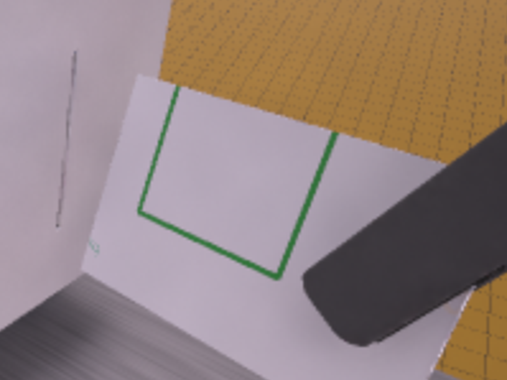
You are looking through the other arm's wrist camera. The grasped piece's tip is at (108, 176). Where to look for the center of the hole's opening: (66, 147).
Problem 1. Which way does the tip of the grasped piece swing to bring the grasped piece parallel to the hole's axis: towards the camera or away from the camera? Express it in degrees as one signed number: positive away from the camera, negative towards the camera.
-11
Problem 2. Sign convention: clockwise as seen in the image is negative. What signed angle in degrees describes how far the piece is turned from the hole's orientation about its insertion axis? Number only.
-20
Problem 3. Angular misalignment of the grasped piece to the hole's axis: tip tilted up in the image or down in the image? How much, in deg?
down, 1°
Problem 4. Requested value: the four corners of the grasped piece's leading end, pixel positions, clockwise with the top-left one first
(135, 79), (137, 79), (83, 264), (81, 264)
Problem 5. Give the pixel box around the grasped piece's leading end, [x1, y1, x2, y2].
[81, 79, 137, 264]
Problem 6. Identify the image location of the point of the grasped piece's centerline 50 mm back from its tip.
(276, 250)
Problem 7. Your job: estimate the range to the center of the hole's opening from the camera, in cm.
21.3 cm
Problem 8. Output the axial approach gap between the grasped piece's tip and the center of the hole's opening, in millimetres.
14.4 mm
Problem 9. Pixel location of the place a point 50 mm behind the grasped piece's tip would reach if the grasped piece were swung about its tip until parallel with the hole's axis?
(288, 261)
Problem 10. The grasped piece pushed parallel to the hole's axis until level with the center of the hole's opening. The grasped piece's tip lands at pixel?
(66, 156)
